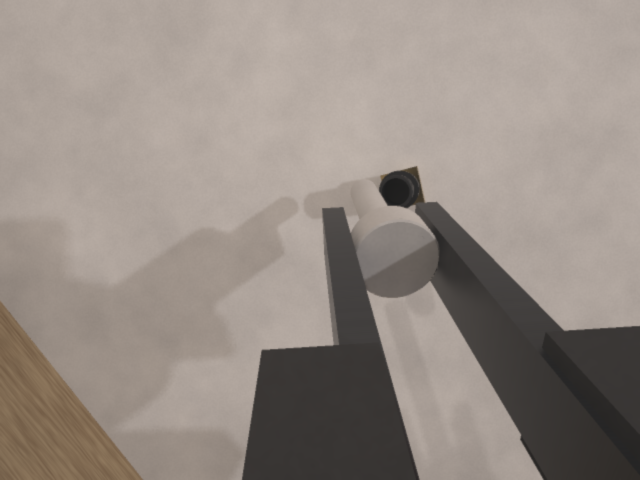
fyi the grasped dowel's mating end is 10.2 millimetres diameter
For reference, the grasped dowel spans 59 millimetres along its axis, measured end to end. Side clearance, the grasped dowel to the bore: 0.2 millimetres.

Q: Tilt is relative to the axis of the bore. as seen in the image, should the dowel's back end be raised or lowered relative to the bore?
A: it should be raised.

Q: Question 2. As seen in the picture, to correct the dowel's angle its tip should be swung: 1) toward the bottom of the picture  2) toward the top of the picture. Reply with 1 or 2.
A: 1

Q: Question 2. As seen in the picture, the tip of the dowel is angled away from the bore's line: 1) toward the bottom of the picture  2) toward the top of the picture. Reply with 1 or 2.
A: 2

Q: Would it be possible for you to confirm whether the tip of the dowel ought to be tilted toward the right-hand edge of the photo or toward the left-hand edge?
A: It ought to be tilted toward the right-hand edge.

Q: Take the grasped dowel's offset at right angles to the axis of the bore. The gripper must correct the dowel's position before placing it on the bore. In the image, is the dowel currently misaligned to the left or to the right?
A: To the left

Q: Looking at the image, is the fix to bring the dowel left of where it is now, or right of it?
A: The fix is to bring it right.

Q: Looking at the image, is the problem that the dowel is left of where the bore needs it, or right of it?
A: It's left of it.
